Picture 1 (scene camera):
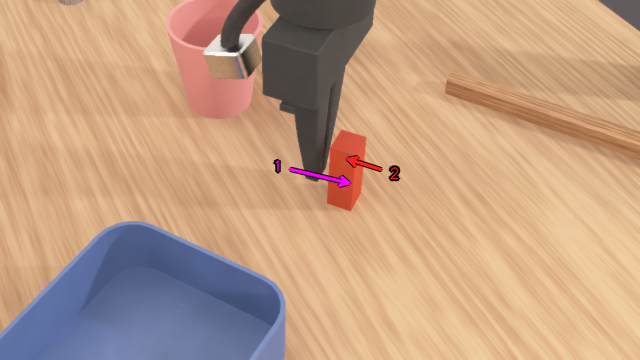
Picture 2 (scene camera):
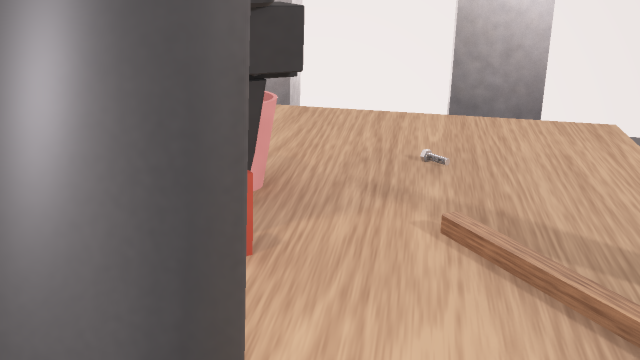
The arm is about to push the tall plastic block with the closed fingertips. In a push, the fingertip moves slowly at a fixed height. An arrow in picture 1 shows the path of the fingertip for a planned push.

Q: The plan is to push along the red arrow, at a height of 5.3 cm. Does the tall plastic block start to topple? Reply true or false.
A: true
